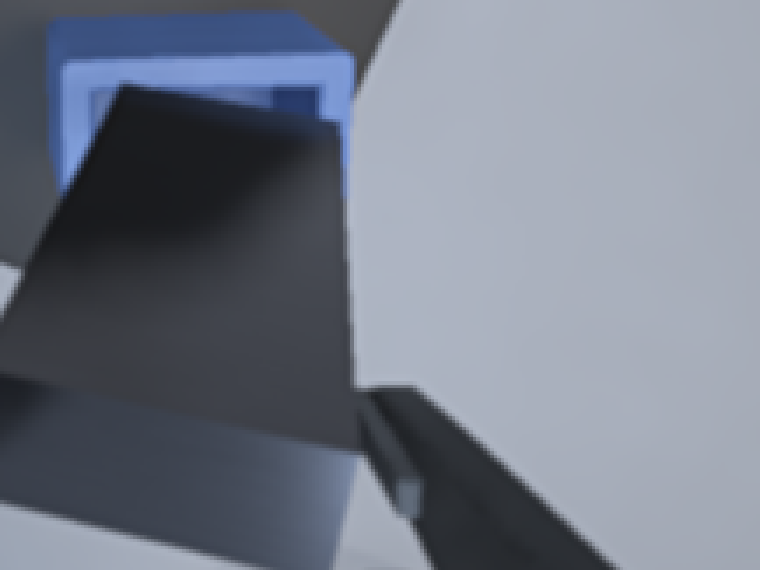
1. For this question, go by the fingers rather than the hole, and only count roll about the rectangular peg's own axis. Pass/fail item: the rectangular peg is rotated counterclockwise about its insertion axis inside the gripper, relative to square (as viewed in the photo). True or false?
False

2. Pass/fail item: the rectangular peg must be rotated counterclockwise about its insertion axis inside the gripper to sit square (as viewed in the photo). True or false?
True

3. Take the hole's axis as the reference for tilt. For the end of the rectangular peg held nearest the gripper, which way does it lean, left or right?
left

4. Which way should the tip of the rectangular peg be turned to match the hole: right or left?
Left

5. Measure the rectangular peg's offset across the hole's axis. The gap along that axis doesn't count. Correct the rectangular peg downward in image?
Yes

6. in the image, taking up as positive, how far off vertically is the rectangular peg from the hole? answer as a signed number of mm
+2 mm

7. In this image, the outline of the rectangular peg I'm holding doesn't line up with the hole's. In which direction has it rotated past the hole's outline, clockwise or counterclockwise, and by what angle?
Clockwise, 8°.

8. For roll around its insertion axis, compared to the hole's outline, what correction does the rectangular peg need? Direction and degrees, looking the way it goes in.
Counterclockwise 8°

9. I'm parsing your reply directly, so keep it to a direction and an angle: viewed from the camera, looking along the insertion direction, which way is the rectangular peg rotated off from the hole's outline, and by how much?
clockwise 8°

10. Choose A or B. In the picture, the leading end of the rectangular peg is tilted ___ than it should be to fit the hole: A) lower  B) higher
B

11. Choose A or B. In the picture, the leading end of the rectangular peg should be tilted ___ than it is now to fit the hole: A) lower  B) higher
A
